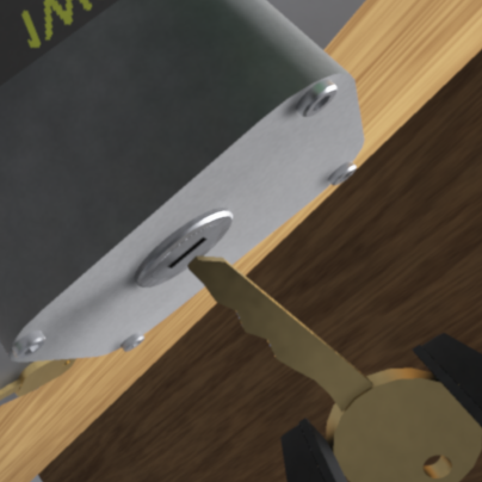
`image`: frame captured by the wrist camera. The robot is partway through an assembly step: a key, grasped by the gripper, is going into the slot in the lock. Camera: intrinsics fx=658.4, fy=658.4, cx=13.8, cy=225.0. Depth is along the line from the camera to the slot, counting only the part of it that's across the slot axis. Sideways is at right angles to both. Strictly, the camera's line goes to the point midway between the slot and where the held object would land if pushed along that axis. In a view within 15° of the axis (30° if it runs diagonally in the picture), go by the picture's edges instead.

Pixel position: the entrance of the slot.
(186, 252)
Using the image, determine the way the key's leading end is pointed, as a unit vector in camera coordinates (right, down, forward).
[-0.78, -0.63, -0.08]
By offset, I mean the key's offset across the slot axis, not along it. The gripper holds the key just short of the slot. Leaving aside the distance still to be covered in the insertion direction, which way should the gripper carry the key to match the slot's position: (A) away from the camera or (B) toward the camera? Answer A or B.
A
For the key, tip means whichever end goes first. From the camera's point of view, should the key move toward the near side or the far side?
Toward the far side.
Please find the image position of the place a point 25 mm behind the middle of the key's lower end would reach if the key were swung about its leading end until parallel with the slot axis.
(315, 411)
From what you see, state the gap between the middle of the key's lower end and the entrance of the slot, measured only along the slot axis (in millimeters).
2 mm
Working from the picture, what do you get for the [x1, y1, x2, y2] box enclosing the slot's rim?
[166, 236, 207, 268]
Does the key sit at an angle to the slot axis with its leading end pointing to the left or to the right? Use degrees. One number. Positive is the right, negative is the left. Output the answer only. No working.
-10
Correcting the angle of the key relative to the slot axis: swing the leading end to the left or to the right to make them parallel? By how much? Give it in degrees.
Right, 10°
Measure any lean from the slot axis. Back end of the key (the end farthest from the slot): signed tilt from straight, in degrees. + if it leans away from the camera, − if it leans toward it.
32°
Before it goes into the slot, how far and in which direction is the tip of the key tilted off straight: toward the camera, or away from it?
32° toward the camera
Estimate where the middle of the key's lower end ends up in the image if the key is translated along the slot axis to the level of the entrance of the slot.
(183, 251)
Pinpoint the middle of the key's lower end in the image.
(192, 262)
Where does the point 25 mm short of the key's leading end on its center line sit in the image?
(320, 368)
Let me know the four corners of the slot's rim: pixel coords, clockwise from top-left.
(166, 267), (202, 236), (207, 238), (171, 268)
